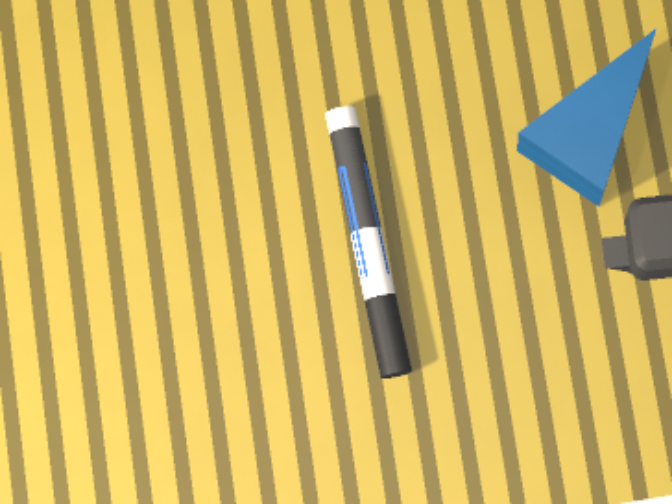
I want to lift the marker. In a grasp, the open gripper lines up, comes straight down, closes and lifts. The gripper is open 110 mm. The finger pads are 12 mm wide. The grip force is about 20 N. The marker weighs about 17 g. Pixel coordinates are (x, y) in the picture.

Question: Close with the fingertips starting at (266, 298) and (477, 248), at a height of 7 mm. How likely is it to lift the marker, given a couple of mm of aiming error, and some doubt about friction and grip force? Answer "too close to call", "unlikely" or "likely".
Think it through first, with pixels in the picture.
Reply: Way in: clear.
The fingers overlap it by 9 mm from their tips.
Width at the pads: 15 mm
Once gripped, the pads press on it head-on.
Weight: about 17 g
Center of mass: (368, 241), 16 mm horizontally from the middle of where it's gripped
The pads can hold that.
Answer: likely
